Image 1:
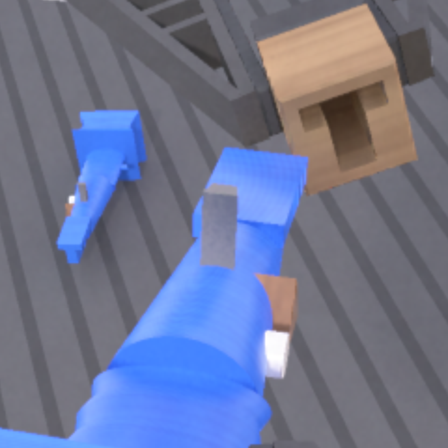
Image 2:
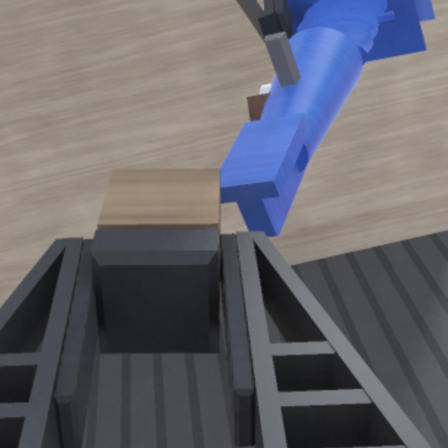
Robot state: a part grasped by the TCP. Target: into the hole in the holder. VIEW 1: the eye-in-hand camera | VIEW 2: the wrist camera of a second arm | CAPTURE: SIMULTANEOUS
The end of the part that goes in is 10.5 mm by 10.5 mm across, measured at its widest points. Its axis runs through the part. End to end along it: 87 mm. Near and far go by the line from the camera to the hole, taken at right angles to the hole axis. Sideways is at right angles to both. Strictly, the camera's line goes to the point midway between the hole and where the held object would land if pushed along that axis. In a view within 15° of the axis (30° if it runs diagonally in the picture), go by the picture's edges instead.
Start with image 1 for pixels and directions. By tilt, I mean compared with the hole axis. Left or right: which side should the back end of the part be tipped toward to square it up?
Right
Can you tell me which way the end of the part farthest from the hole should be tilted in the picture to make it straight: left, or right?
Right
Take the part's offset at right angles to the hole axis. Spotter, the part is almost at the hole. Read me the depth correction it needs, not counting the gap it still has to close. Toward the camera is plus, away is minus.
+0.9 mm
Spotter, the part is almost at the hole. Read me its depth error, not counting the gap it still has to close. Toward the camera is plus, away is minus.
-0.9 mm
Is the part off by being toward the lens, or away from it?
Away from the lens, 0.9 mm.
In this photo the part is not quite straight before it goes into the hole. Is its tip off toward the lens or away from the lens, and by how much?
Away from the lens, 12°
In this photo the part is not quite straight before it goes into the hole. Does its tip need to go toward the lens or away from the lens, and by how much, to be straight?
Toward the lens, 12°
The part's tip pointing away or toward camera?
away
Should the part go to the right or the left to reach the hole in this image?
The right
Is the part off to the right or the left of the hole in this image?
The left
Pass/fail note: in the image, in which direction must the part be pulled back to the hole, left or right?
Right
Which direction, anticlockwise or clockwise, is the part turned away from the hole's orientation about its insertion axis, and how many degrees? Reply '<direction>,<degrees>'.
clockwise,19
